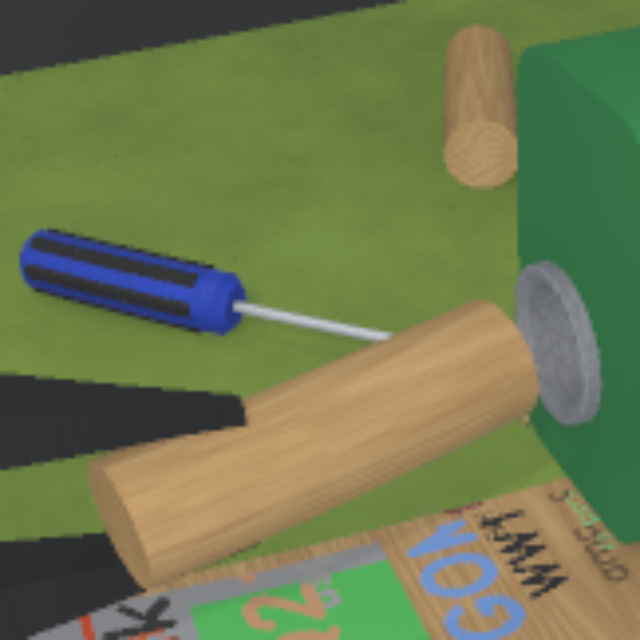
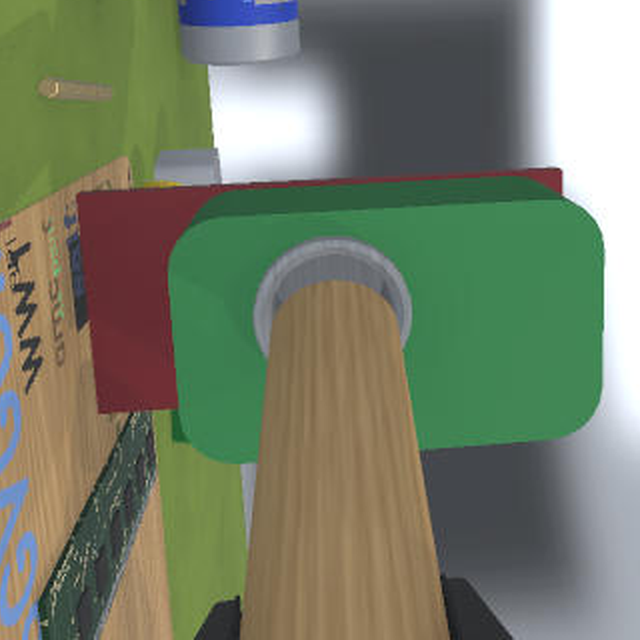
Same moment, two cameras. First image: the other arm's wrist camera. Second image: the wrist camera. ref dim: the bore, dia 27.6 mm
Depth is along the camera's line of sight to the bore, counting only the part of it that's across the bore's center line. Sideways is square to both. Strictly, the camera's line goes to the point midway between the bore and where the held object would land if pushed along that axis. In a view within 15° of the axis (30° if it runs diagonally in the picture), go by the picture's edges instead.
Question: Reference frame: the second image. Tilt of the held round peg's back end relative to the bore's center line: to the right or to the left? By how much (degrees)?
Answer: 2 degrees left
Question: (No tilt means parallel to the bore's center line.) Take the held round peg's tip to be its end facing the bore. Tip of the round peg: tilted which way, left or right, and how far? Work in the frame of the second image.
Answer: 2° to the right
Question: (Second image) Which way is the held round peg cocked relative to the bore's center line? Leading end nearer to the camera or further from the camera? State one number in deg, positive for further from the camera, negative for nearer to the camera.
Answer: -14
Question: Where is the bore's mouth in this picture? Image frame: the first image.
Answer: x=547, y=346
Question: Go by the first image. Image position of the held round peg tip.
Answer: x=498, y=357
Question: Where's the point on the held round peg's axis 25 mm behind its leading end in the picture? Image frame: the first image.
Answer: x=397, y=404
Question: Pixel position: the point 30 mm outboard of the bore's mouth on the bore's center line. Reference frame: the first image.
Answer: x=411, y=380
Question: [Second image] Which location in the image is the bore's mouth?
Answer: x=333, y=317
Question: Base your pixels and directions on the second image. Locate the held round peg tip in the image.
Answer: x=334, y=334
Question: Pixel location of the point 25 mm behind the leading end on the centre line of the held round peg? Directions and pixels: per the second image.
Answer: x=337, y=423
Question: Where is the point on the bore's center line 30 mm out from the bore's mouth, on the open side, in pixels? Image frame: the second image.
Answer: x=338, y=378
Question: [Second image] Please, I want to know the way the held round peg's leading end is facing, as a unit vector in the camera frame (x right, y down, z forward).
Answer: [-0.06, -0.40, 0.92]
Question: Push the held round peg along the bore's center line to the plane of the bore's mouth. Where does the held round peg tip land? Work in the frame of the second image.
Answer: x=333, y=315
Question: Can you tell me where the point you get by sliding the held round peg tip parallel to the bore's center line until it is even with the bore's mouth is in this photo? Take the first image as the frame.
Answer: x=546, y=345
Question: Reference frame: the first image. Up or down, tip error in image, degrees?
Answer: Up 10°
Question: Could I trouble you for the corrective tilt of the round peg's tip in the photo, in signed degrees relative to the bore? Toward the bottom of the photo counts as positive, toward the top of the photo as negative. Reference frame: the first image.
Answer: +10°
